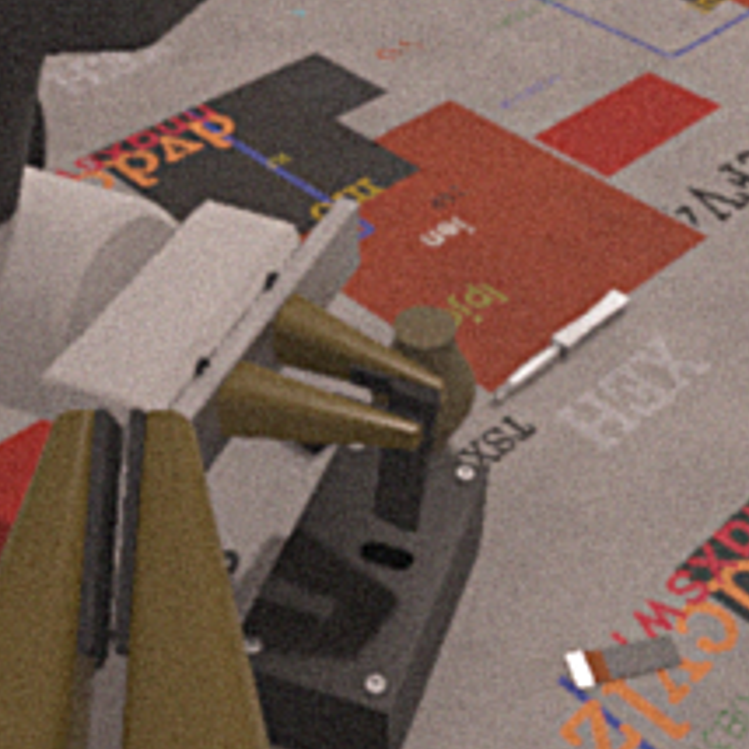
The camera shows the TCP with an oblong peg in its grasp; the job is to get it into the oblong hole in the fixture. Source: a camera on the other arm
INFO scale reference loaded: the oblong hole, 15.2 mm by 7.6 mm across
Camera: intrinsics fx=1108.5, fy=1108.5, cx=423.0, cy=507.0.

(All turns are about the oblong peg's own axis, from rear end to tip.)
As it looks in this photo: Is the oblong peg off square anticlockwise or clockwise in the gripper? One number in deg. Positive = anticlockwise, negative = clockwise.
-15.3

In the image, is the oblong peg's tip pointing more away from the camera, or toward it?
away

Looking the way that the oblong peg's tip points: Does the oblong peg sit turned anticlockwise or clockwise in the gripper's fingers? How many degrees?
15.3° clockwise
